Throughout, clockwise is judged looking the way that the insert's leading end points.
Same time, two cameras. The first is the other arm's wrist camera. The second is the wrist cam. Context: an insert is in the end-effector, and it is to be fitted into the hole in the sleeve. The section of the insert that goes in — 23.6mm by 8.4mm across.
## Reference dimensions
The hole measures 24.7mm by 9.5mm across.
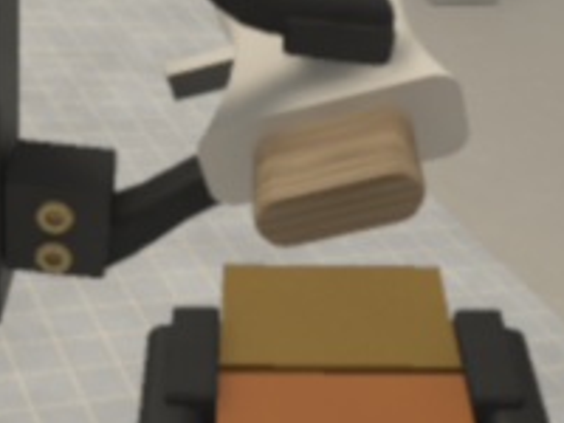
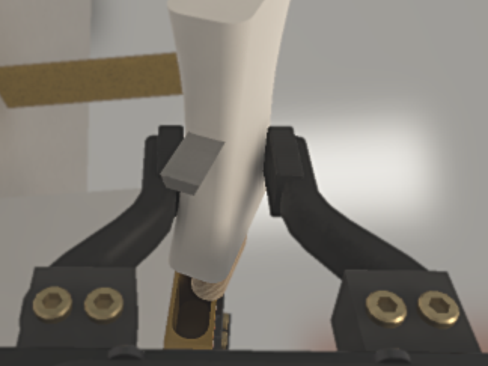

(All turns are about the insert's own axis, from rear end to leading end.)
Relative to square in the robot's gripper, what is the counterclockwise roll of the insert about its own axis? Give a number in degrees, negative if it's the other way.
-23
